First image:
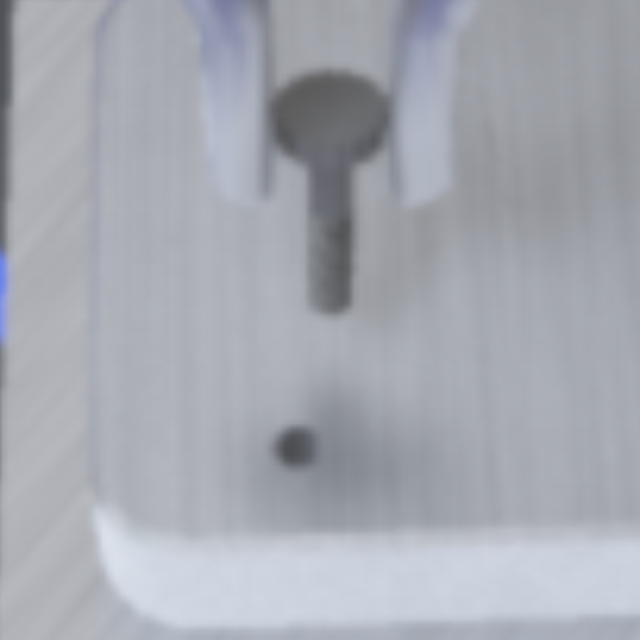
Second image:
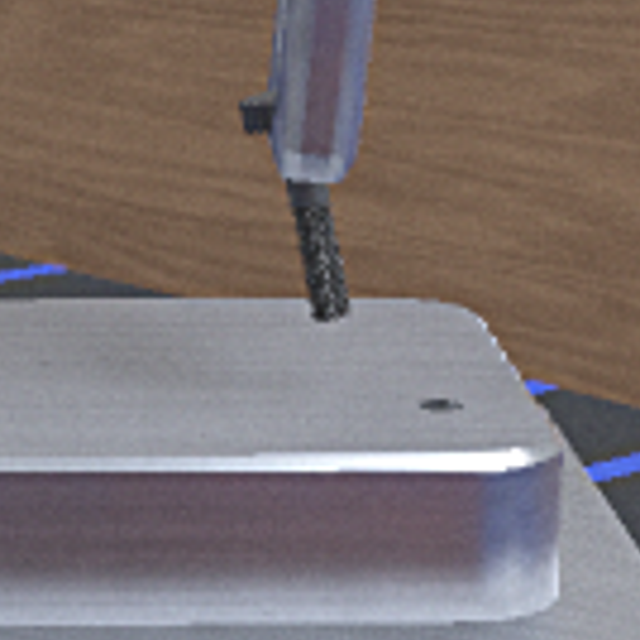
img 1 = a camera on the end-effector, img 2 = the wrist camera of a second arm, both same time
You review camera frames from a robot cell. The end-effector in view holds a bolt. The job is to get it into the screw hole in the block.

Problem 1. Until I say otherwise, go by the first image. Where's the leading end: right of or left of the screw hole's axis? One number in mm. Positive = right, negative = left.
3
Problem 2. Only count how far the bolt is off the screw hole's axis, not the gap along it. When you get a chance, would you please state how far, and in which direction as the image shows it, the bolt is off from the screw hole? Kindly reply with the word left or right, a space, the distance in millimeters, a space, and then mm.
right 3 mm
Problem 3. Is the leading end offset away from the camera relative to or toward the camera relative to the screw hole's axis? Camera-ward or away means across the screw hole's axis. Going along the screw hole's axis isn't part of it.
away
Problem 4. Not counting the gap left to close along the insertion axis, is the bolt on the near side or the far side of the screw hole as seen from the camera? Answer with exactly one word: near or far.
far
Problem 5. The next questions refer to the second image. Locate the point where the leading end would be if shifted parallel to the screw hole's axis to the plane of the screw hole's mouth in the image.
[330, 397]
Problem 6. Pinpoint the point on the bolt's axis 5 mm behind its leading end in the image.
[319, 247]
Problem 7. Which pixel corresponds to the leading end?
[332, 316]
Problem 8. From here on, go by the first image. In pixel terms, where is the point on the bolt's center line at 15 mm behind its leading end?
[330, 121]
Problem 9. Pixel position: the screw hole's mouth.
[297, 447]
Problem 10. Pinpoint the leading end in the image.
[330, 301]
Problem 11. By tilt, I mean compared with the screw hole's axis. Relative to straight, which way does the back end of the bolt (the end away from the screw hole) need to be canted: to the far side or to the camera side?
Camera side
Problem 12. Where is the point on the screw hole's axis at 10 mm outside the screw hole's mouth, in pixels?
[292, 363]
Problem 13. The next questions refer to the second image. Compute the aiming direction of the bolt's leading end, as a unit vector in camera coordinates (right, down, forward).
[0.20, 0.96, 0.22]
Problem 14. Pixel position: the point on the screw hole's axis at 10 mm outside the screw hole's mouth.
[443, 265]
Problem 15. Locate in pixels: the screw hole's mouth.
[440, 405]
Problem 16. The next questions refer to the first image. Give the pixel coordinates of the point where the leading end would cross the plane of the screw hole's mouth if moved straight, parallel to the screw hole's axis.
[331, 351]
